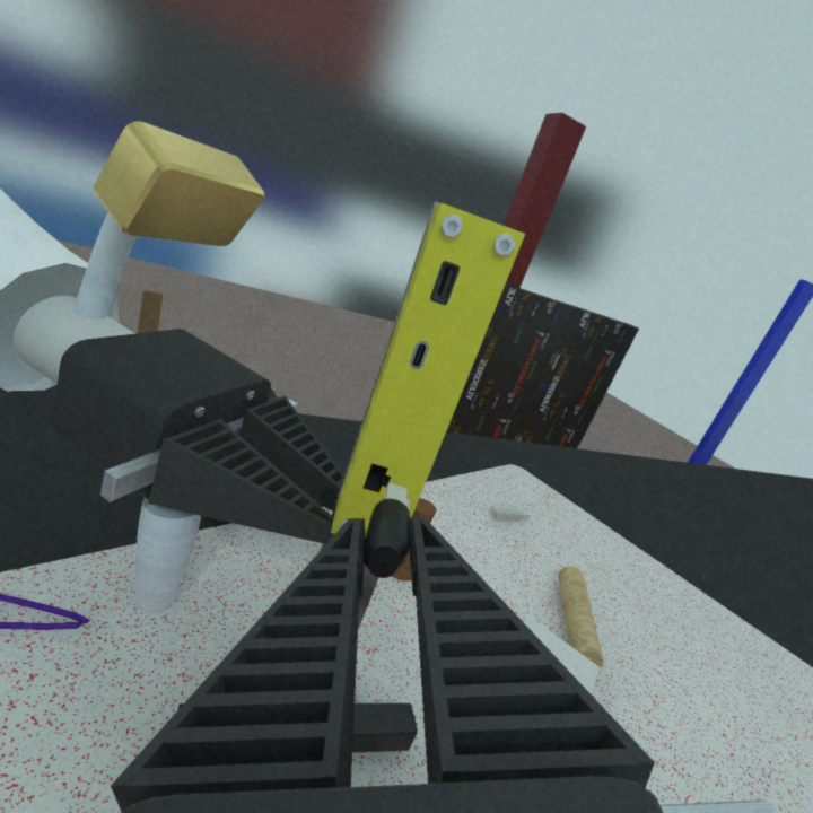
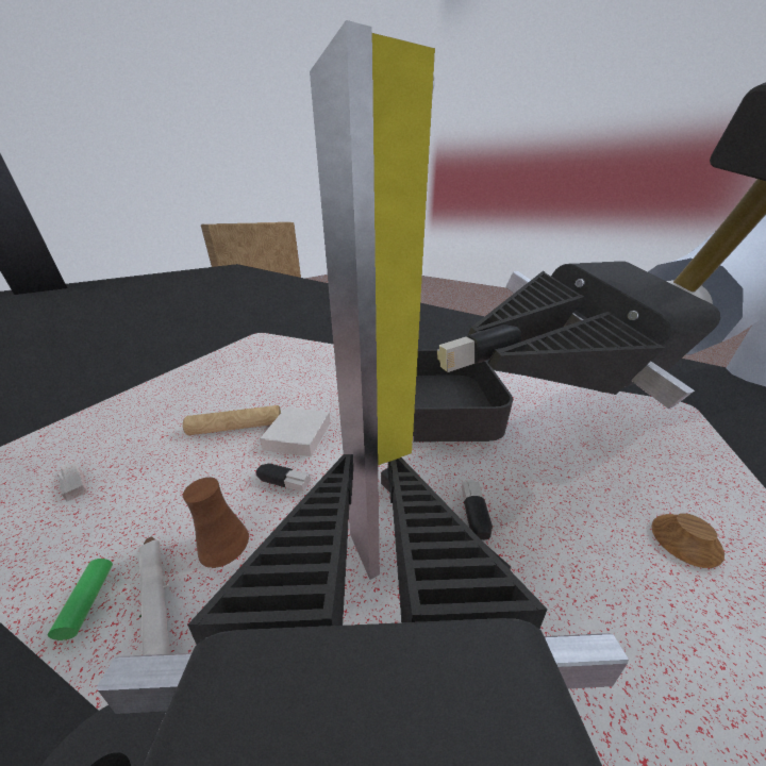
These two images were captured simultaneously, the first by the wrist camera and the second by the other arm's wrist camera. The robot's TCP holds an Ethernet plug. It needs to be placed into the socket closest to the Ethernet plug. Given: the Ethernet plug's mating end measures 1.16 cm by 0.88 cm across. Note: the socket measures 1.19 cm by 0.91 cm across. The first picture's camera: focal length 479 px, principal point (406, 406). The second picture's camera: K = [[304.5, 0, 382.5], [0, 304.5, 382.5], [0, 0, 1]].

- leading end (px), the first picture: (392, 500)
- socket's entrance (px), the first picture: (375, 478)
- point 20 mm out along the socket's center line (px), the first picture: (373, 506)
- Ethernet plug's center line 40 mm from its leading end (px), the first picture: (384, 560)
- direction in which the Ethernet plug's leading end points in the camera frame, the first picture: [0.02, -0.20, 0.98]
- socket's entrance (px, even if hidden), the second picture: (403, 387)
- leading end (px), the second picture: (443, 358)
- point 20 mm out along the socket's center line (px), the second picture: (440, 377)
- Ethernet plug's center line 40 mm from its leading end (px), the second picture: (514, 336)
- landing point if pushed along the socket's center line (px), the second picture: (398, 369)
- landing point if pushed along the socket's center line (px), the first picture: (392, 466)

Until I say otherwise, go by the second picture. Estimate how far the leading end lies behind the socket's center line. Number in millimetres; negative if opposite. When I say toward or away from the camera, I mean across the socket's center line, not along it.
0.2

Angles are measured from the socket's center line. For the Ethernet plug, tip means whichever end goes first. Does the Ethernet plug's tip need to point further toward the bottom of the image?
No

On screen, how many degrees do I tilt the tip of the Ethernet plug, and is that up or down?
4°, up

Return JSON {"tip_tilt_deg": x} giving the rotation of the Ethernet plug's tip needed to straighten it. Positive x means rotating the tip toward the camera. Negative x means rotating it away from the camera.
{"tip_tilt_deg": 10}

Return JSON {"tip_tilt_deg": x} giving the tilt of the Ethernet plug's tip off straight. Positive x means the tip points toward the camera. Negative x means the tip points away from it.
{"tip_tilt_deg": -10}

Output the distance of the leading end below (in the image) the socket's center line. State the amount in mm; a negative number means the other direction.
-8.3

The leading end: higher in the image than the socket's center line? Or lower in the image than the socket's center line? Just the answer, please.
higher

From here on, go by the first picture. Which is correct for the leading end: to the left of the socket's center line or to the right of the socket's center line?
right

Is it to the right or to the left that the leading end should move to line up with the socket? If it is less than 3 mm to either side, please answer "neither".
left

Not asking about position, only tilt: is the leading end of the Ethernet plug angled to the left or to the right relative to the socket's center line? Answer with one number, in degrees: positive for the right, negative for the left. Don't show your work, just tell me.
3

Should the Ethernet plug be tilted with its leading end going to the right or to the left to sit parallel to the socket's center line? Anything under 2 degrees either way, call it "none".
left
